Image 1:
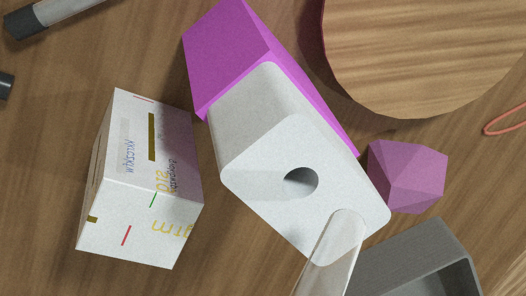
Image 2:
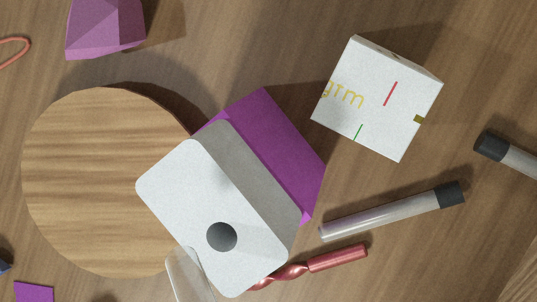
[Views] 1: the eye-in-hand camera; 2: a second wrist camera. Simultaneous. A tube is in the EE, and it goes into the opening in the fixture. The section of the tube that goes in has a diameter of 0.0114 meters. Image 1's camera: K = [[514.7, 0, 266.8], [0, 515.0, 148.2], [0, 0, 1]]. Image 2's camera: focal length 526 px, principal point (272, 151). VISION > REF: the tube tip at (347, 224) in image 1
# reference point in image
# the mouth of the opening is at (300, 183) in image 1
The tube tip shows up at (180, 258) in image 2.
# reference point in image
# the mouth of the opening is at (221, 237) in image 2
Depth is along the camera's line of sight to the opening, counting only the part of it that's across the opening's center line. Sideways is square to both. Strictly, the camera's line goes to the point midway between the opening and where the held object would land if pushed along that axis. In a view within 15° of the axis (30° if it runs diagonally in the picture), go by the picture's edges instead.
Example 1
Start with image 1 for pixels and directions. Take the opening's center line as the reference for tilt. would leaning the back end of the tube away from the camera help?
yes
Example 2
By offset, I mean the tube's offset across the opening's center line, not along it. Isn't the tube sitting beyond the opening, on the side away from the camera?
Yes
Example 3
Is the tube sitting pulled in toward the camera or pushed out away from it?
Pushed out away from the camera, 4 mm.
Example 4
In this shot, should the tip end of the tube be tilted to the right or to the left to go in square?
It should be tilted to the left.
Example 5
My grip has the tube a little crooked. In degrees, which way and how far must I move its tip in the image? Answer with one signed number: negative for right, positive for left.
23°
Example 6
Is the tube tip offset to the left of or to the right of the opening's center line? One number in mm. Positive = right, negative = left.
+7
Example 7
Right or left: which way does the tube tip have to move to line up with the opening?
Left
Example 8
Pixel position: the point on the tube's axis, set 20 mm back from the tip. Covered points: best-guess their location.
(332, 260)
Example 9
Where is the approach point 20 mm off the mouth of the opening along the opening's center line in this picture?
(317, 221)
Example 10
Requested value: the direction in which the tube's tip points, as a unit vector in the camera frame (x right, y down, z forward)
[0.33, -0.33, 0.88]
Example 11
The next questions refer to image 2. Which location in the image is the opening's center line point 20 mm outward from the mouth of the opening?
(206, 259)
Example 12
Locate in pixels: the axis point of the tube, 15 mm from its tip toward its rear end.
(190, 283)
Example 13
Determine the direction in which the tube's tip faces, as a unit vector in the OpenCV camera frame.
[-0.36, -0.38, 0.85]
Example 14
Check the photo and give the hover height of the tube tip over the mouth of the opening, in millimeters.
22
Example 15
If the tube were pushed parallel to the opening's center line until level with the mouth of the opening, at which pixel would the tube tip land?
(200, 233)
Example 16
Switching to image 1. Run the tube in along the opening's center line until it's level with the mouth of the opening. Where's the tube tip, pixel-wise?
(325, 182)
